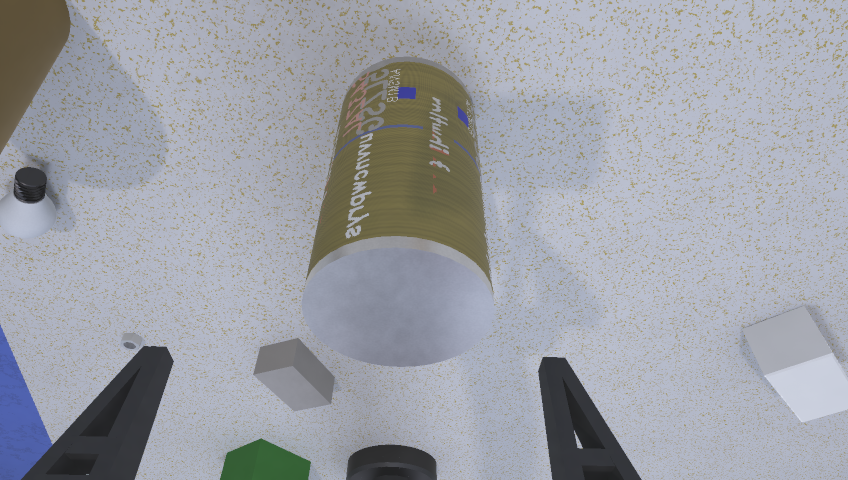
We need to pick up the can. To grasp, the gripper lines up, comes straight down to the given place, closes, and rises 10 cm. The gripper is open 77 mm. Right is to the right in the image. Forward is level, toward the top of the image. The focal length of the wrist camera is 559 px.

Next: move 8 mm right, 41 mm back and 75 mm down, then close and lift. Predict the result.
It's held firmly, and lifts cleanly.

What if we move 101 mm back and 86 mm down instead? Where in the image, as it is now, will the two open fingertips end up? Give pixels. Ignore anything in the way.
[307, 316] and [480, 321]

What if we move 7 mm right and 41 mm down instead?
[251, 220] and [547, 229]

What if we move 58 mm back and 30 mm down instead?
[259, 376] and [500, 383]

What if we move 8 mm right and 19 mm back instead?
[232, 400] and [564, 408]
